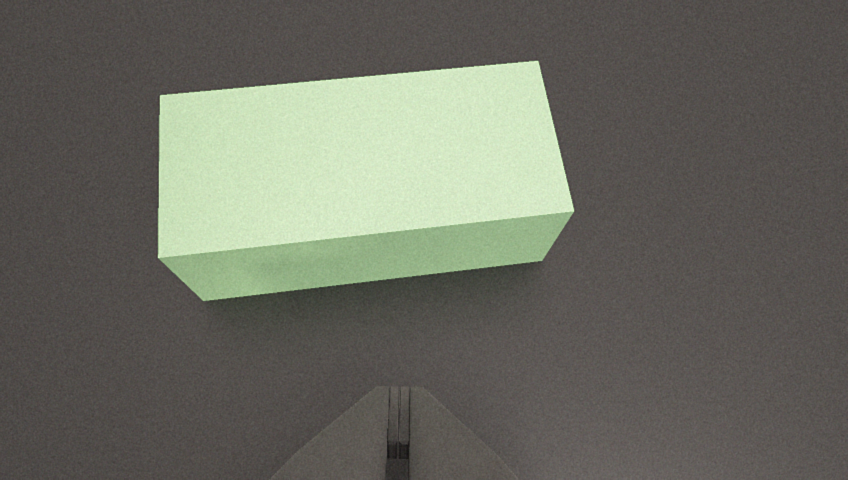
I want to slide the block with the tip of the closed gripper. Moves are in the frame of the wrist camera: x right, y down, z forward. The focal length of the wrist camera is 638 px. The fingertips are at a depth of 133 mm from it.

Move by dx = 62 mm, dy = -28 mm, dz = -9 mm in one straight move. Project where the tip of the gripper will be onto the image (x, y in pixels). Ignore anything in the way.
[717, 259]

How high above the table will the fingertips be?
49 mm

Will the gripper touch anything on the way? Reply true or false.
false
